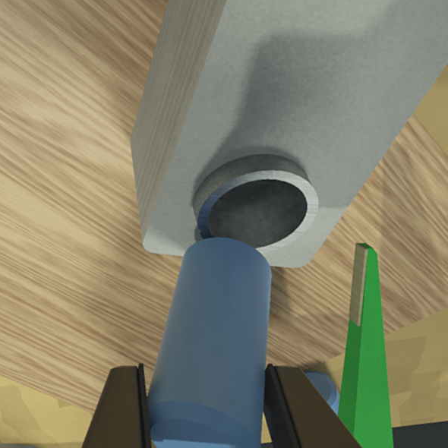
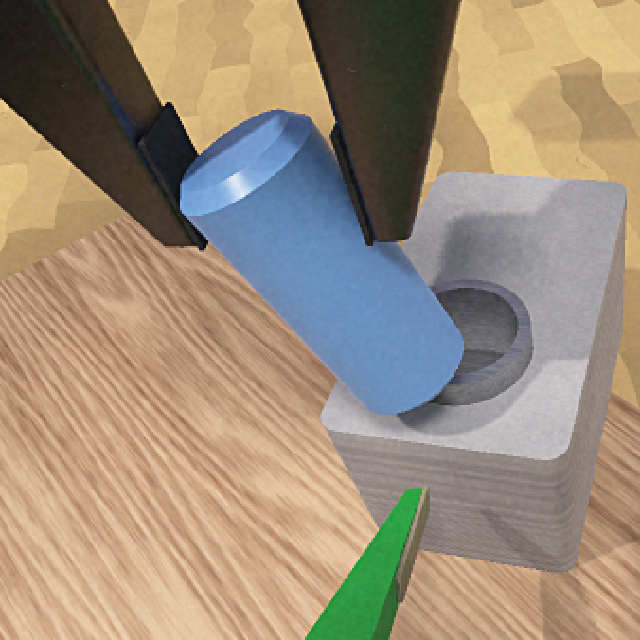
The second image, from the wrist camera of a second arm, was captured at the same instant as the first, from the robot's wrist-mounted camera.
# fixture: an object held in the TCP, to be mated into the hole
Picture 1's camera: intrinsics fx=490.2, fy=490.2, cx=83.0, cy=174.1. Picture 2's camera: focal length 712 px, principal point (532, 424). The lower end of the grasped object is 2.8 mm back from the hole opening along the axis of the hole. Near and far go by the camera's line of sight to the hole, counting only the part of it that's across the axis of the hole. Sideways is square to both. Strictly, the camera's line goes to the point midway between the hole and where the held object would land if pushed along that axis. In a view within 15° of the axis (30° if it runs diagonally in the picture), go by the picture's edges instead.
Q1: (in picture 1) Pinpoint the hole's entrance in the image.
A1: (256, 216)
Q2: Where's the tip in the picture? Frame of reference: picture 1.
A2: (226, 263)
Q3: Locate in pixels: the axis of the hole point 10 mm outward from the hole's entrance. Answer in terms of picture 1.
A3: (269, 249)
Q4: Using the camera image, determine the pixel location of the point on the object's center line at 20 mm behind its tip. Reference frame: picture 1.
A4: (215, 332)
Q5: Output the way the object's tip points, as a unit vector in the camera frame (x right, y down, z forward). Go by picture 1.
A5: [0.33, -0.57, 0.75]
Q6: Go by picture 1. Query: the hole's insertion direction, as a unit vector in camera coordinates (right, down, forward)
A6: [0.00, -0.64, 0.77]
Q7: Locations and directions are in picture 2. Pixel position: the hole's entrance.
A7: (458, 329)
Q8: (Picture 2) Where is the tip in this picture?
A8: (416, 373)
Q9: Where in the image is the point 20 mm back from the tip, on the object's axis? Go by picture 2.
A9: (346, 287)
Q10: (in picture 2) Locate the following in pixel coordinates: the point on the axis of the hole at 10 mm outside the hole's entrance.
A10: (448, 288)
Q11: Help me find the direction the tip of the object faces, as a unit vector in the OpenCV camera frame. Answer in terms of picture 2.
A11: [0.40, 0.59, 0.70]
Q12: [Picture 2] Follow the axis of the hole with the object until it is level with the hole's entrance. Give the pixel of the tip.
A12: (419, 384)
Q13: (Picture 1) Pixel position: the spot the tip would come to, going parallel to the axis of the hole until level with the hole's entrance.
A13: (223, 254)
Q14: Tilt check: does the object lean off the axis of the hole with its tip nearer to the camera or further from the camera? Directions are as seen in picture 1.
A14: further
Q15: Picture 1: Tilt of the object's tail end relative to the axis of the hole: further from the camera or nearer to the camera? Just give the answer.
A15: nearer
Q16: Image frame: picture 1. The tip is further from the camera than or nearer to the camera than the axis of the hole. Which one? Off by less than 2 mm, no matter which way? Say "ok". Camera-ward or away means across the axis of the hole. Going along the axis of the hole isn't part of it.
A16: further
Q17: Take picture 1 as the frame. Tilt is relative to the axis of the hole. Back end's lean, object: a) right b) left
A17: b
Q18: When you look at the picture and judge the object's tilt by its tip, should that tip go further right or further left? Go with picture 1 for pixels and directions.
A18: The tip should go further left.
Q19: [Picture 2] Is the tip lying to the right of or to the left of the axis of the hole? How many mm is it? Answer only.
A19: 9.1 mm left
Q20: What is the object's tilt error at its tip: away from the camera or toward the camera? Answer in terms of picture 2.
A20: The tip is off by 9° toward the camera.
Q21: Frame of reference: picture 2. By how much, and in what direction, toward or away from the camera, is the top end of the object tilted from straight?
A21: 9° away from the camera
